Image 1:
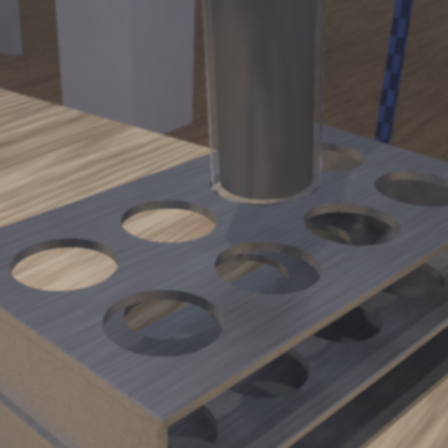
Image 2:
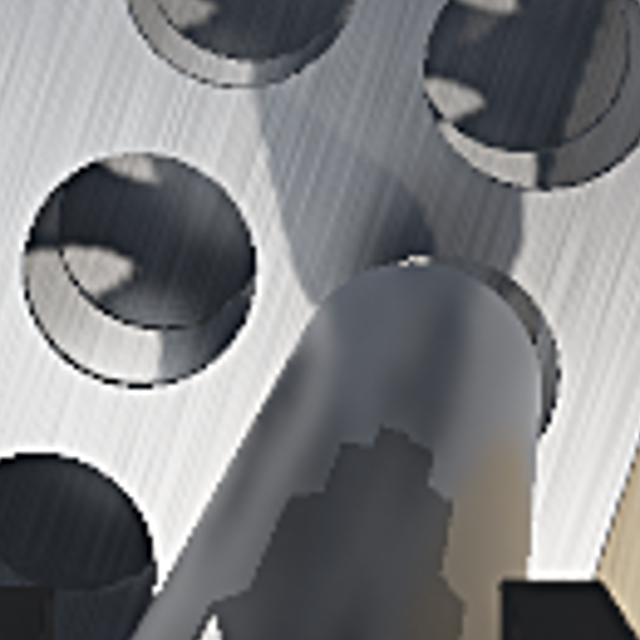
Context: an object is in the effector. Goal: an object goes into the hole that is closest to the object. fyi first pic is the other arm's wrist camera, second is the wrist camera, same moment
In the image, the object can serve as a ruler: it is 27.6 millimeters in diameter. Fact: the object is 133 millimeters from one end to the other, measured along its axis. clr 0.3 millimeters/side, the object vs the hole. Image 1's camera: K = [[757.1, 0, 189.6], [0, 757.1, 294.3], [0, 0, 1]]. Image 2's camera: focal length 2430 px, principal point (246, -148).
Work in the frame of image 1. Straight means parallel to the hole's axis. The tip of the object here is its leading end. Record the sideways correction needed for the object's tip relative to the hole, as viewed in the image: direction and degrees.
Left, 5.0°
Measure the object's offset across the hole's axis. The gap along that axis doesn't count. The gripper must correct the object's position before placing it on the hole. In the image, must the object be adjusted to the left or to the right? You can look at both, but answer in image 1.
To the right
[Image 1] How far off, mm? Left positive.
2.1 mm
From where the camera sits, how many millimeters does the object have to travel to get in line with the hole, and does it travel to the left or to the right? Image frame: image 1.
2.1 mm, to the right
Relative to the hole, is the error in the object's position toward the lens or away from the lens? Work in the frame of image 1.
Away from the lens
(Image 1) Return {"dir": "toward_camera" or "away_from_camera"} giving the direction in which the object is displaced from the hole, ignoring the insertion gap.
{"dir": "away_from_camera"}
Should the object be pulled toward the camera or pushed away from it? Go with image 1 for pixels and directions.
pulled
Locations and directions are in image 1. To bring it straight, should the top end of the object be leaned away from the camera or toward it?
Lean it 2.0 degrees toward the camera.
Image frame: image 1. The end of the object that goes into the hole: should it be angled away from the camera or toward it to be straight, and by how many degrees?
Away from the camera, 2.0°
